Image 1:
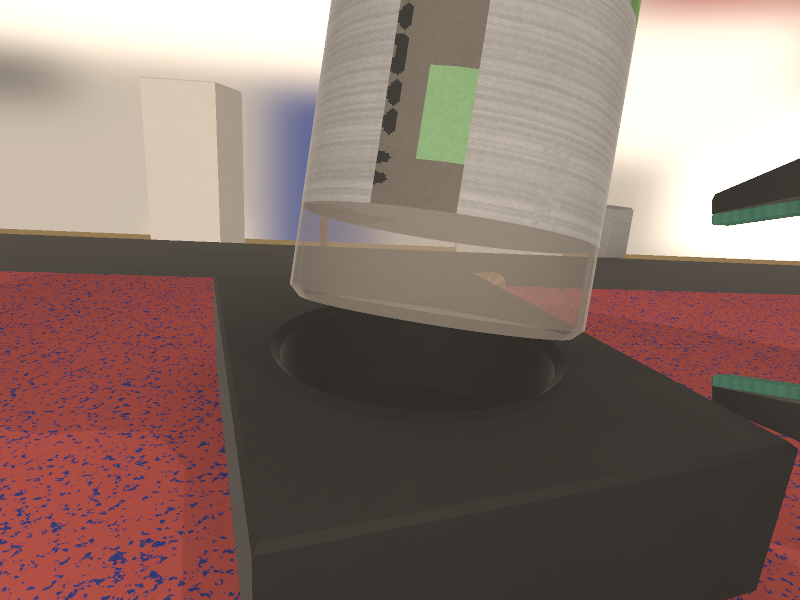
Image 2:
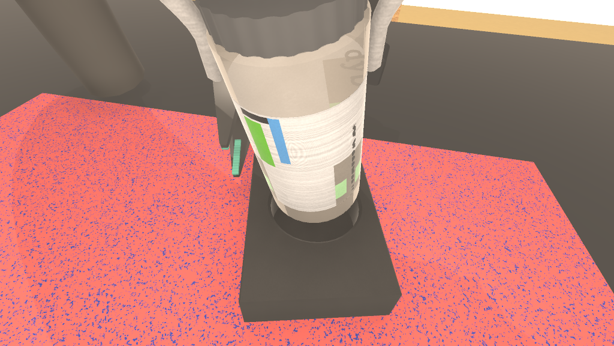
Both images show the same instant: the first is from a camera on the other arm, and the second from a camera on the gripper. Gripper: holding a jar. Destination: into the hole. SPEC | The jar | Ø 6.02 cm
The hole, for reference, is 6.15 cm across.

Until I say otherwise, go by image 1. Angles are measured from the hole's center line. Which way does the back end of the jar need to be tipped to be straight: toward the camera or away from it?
The back end needs to be tipped toward the camera.
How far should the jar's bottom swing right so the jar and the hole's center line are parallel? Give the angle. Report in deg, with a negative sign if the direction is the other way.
5
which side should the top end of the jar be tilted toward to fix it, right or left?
left
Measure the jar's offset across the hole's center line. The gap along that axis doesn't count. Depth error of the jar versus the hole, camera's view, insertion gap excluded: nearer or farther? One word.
nearer
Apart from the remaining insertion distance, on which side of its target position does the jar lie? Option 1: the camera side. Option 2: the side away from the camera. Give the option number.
1
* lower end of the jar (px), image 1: (433, 314)
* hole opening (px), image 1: (417, 342)
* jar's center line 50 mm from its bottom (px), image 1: (471, 74)
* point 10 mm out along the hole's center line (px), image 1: (420, 300)
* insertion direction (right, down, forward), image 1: [-0.06, 0.96, 0.29]
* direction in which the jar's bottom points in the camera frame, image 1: [-0.15, 0.99, 0.04]
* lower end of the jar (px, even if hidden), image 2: (315, 184)
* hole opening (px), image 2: (315, 202)
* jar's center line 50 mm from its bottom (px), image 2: (307, 136)
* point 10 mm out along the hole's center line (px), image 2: (316, 192)
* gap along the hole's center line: 0.9 cm
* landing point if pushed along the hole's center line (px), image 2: (314, 193)
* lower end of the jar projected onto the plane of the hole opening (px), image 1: (430, 356)
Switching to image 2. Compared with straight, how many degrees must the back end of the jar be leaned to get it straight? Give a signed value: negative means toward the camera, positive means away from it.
+13°
